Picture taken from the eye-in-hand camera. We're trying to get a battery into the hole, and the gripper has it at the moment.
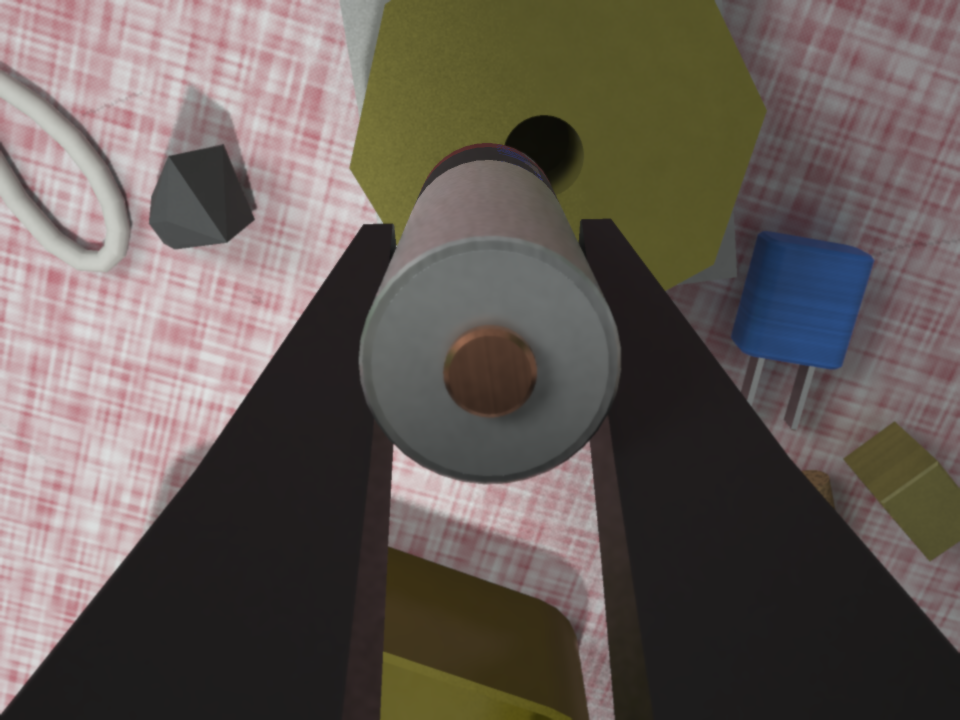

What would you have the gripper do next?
Shift the battery 10.7 mm to the right and 3.4 mm toward the bottom of the picture. Then push it straight in.
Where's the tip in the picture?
(486, 213)
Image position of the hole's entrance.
(543, 156)
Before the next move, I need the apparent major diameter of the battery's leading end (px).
138 px
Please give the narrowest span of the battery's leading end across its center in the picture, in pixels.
137 px
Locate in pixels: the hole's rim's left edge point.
(502, 156)
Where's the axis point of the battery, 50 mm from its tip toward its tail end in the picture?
(490, 367)
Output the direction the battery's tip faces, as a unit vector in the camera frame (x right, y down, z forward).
[0.00, -0.31, 0.95]
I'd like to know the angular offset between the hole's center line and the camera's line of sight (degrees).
7 degrees
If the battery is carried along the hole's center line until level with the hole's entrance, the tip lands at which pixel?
(485, 138)
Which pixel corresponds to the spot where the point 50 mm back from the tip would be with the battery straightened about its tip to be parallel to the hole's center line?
(490, 367)
